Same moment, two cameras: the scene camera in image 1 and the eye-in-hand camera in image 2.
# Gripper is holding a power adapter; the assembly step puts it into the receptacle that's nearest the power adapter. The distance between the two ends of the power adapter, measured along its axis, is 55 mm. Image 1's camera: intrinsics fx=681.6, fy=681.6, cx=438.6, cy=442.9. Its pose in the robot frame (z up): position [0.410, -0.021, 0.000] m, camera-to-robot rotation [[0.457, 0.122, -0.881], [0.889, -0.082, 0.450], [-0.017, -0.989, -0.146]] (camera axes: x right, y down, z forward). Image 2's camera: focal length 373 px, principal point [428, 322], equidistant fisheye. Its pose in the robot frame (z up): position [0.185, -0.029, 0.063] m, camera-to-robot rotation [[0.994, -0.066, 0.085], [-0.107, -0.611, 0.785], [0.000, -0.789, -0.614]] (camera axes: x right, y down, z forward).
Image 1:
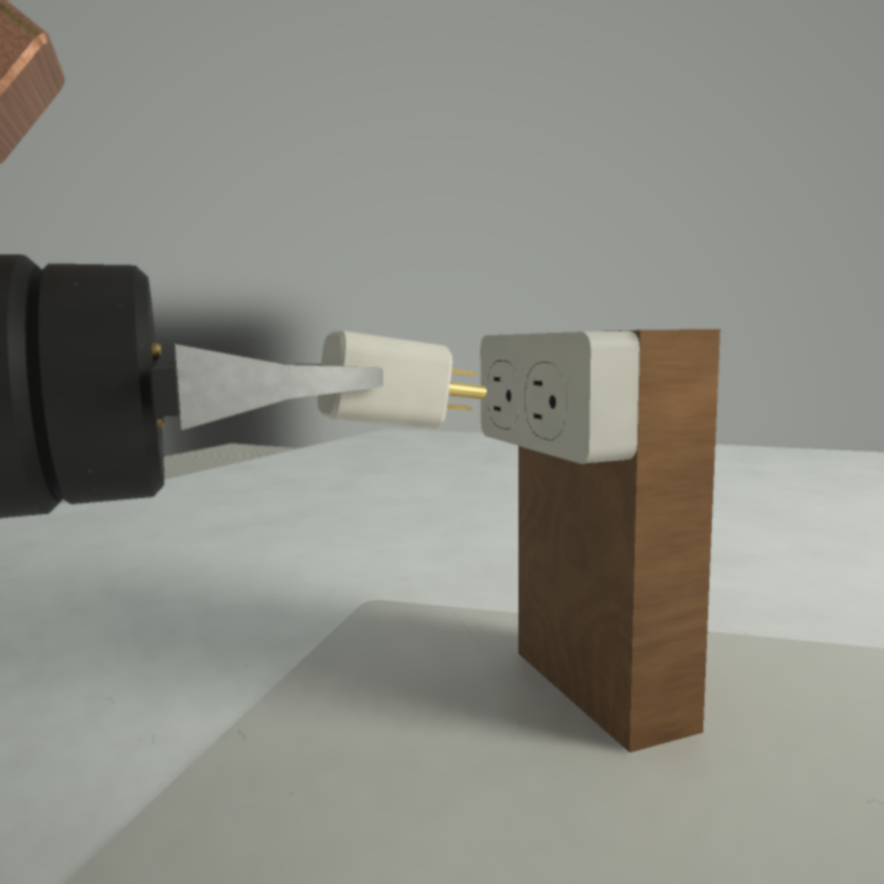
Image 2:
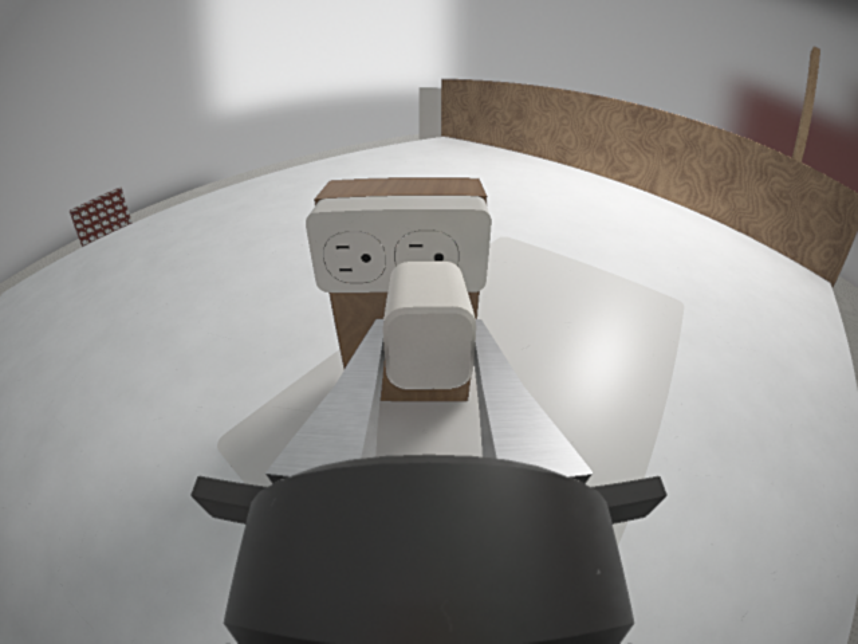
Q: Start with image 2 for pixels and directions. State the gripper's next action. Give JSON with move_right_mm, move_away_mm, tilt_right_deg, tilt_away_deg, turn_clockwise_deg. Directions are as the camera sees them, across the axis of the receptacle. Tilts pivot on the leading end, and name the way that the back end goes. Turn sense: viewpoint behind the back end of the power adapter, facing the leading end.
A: {"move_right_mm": 0.5, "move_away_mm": 4.5, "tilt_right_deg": -2, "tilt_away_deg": 9, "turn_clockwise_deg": 0}
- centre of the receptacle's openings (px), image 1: [544, 400]
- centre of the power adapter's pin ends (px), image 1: [476, 392]
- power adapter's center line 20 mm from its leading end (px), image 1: [425, 385]
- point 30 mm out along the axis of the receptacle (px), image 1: [471, 404]
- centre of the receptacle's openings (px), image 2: [426, 257]
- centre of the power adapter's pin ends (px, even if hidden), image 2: [425, 279]
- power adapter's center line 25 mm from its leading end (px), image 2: [427, 306]
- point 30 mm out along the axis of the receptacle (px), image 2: [426, 291]
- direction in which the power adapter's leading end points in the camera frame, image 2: [-0.03, -0.49, 0.87]
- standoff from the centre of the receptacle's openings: 27.6 mm
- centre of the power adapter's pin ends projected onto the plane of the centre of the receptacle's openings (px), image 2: [425, 249]
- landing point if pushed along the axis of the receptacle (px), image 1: [544, 388]

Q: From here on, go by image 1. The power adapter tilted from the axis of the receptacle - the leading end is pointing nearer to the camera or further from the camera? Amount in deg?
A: 3° further

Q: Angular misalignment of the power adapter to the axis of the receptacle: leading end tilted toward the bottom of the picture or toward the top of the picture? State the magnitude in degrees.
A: 9° down

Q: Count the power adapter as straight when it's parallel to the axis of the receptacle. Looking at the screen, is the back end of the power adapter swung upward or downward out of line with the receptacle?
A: upward
